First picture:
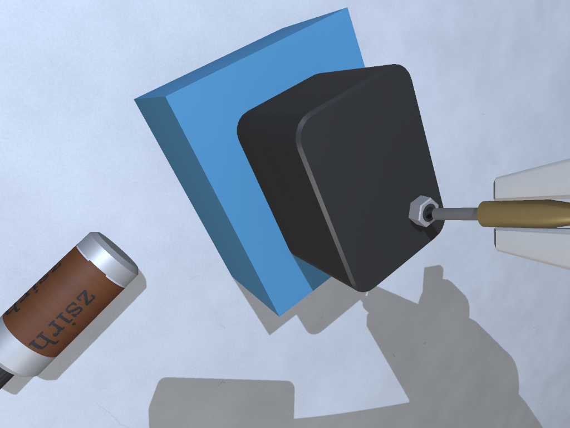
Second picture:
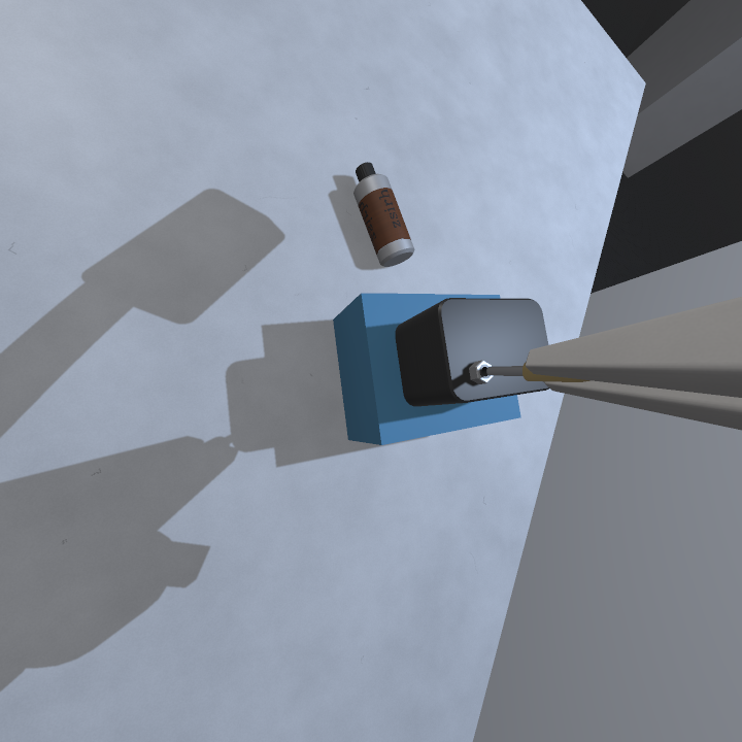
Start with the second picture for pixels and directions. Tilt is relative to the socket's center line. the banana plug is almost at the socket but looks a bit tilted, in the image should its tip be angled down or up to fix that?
its tip should be angled down.
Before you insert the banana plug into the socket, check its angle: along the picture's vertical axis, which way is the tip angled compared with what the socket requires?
Up
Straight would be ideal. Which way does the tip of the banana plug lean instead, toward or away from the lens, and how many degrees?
Toward the lens, 8°
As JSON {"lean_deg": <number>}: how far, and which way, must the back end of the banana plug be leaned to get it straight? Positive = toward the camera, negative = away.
{"lean_deg": 8}
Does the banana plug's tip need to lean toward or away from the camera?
It needs to lean away from the camera.
